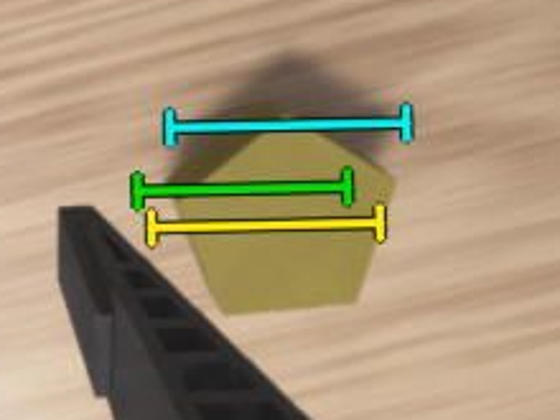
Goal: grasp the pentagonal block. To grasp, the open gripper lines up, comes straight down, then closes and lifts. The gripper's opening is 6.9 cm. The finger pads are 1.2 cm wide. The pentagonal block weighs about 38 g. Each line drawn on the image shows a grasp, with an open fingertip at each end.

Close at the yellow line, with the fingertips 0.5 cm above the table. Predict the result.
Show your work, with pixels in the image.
Open fingertips: (151, 228) and (380, 222)
Way in: clear.
The fingers overlap it by 1.1 cm from their tips.
Width at the pads: 5.6 cm
Once gripped, the pads press on it about 20° from head-on.
Weight: about 38 g
Center of mass: (278, 213), 0.5 cm horizontally from the middle of where it's gripped
The pads can hold that.
Answer: It's held firmly, and lifts cleanly.
